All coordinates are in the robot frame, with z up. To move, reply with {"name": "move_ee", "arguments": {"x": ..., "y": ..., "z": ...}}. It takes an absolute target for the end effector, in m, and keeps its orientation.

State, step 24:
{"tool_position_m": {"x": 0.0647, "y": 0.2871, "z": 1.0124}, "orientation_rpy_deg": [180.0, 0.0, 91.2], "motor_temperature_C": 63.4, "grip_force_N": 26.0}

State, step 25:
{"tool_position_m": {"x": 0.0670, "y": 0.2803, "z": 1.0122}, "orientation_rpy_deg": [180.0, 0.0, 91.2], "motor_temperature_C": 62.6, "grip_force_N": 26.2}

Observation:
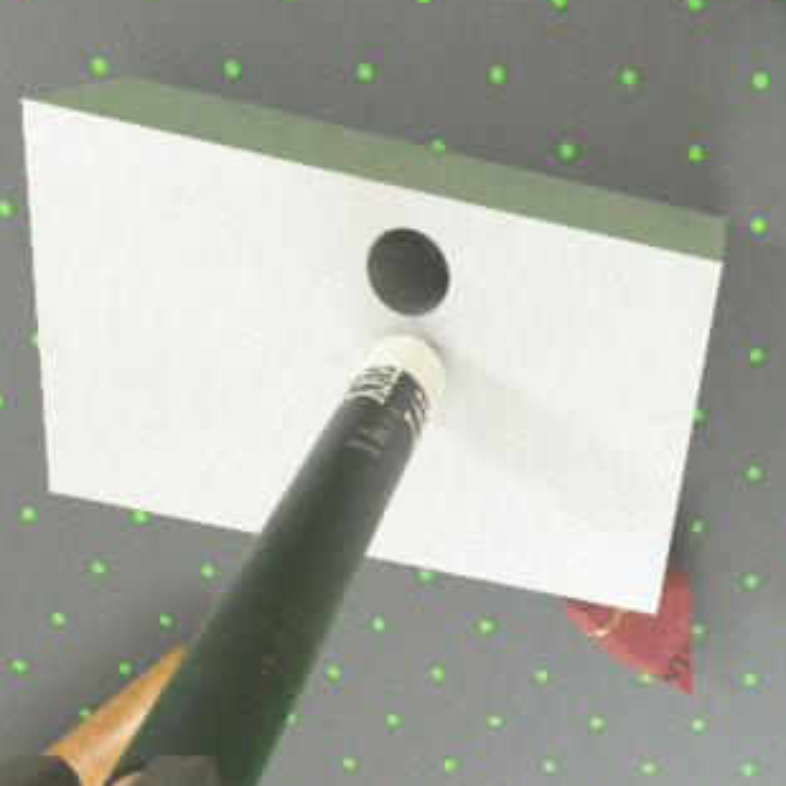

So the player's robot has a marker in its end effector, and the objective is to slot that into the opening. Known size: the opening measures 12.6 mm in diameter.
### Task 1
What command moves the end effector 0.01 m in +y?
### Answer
{"name": "move_ee", "arguments": {"x": 0.0670, "y": 0.2903, "z": 1.0122}}
